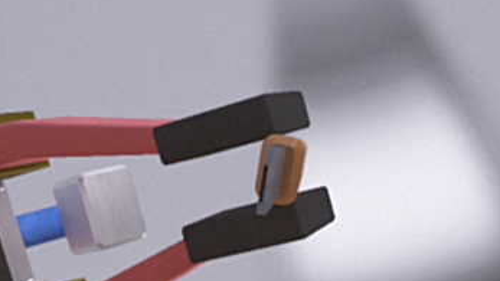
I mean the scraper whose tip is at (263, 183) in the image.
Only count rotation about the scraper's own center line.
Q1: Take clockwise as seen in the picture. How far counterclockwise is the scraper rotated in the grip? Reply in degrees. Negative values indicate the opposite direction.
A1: -25
